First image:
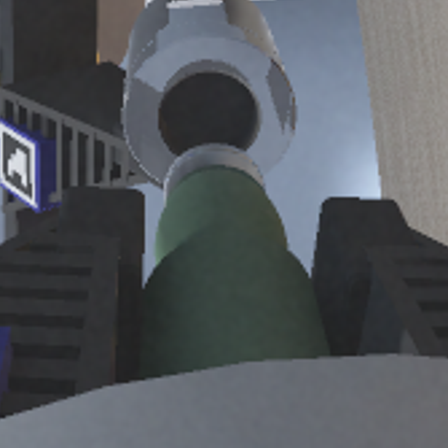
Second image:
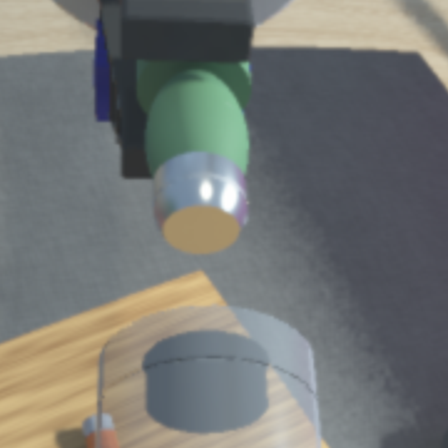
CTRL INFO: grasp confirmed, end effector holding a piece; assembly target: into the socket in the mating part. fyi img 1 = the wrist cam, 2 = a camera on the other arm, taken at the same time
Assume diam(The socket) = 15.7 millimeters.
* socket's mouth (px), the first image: [209, 118]
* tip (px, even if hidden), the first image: [213, 181]
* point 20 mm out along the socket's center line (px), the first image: [217, 174]
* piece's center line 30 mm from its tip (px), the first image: [227, 303]
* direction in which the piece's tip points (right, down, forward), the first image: [0.00, -0.46, 0.89]
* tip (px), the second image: [201, 230]
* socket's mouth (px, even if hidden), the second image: [205, 364]
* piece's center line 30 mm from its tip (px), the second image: [194, 94]
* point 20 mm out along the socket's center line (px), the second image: [201, 245]
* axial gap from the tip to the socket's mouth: 22.2 mm
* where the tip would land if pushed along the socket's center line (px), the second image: [206, 361]
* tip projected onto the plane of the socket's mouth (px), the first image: [205, 118]
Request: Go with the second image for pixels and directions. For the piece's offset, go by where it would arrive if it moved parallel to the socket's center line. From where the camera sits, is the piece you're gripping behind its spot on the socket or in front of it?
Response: In front
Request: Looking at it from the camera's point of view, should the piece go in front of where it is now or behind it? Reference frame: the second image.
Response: behind
